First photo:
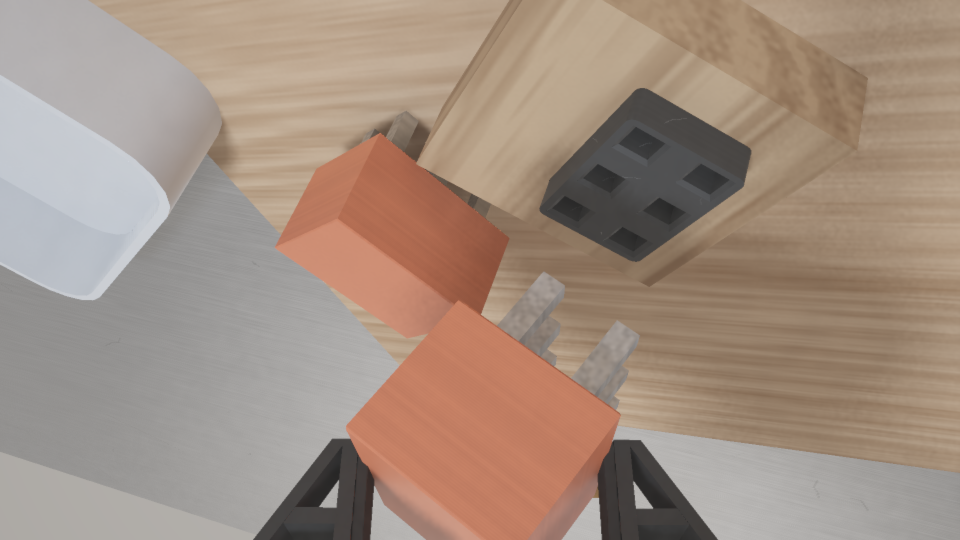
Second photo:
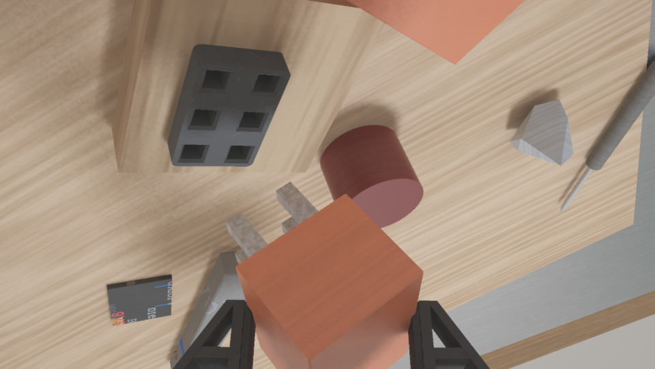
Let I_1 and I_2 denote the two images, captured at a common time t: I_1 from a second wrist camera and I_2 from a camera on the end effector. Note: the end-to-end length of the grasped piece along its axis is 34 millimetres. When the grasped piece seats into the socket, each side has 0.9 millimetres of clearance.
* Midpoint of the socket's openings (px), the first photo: [633, 198]
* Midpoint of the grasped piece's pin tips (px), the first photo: [583, 344]
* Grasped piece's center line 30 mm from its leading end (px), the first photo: [453, 506]
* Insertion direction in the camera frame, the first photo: [0.32, -0.82, 0.48]
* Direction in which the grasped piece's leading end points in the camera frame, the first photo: [0.62, -0.69, 0.36]
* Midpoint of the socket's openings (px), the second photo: [228, 121]
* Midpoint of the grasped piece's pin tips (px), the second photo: [266, 237]
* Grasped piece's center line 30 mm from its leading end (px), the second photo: [354, 341]
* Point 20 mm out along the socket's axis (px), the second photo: [248, 186]
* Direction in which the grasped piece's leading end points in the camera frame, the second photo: [-0.62, -0.62, 0.49]
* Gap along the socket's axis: 31 mm
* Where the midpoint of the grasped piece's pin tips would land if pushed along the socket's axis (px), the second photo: [234, 132]
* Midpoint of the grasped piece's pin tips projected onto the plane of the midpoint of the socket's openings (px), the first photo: [632, 181]
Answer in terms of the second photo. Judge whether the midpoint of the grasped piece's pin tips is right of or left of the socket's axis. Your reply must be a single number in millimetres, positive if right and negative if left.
1
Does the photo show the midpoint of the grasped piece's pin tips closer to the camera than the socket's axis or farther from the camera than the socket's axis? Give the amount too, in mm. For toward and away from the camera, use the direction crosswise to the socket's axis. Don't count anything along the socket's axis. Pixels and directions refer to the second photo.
Farther, 5 mm
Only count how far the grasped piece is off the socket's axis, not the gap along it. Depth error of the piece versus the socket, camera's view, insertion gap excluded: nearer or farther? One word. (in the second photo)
farther
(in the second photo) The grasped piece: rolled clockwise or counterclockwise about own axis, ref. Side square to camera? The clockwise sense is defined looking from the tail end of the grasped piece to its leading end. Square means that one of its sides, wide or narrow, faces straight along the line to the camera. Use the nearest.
Clockwise
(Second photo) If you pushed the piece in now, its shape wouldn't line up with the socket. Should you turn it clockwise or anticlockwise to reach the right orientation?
Turn it clockwise.
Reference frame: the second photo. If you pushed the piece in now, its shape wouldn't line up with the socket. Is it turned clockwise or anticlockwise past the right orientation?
It's turned anticlockwise past it.
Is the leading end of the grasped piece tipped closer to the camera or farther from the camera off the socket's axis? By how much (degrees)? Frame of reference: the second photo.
Farther, 1.3°
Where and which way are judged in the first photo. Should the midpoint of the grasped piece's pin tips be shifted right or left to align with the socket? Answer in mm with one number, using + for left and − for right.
-1
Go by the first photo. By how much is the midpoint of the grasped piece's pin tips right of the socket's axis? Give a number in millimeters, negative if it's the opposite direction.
-1
